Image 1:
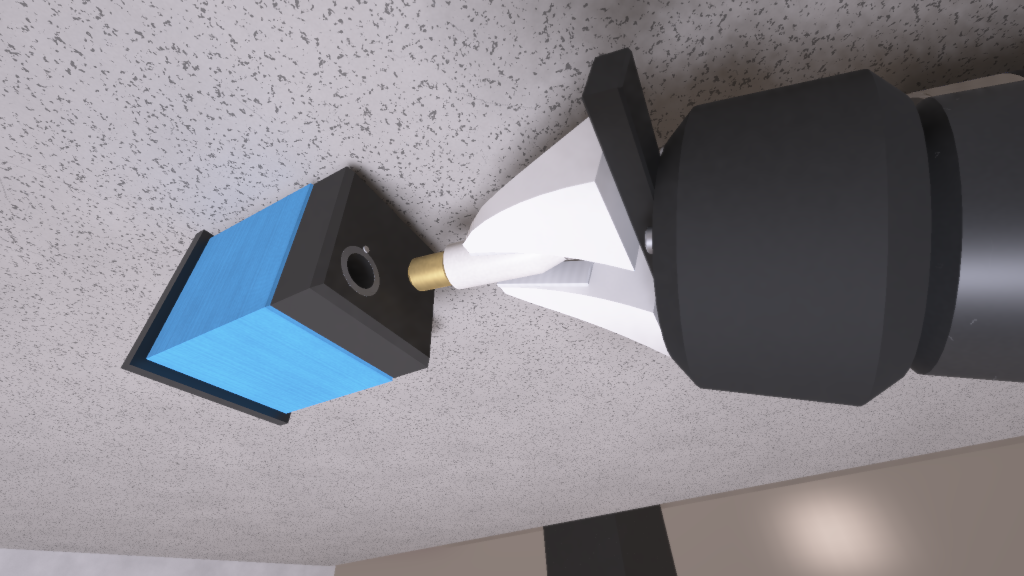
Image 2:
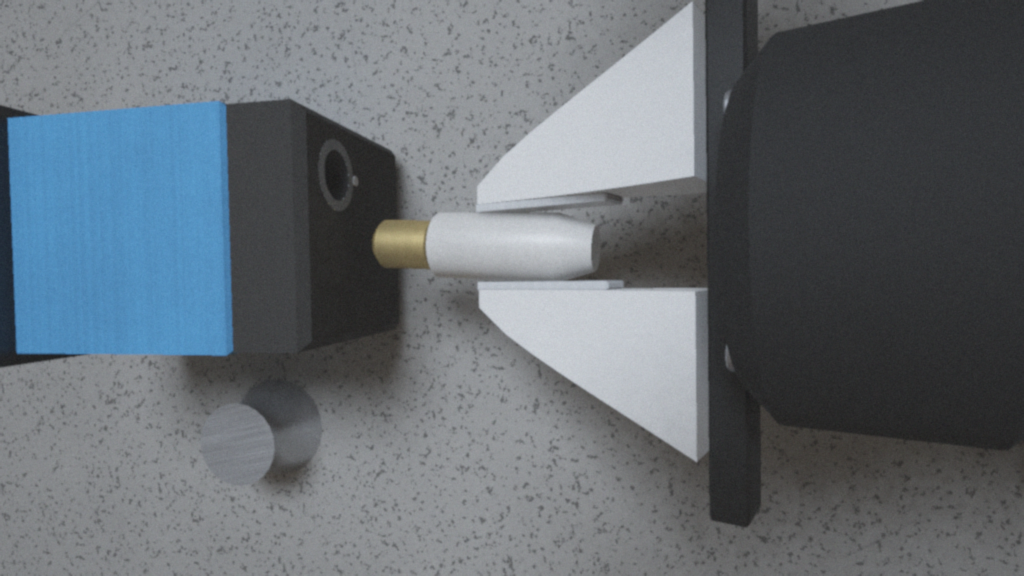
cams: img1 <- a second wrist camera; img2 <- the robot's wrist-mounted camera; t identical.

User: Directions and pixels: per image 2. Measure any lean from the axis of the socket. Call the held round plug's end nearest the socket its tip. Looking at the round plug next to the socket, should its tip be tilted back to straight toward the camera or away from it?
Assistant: Its tip should be tilted back toward the camera.

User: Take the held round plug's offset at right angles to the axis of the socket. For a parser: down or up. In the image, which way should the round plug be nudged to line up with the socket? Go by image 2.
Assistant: up

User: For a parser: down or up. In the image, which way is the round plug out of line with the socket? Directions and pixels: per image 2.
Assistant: down

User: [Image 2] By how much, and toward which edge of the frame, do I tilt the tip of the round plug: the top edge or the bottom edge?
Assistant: 2° toward the bottom edge

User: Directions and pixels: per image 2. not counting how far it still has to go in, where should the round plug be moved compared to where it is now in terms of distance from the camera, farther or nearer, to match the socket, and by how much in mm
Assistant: nearer, 3.8 mm

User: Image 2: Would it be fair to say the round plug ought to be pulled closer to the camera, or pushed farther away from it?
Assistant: pulled
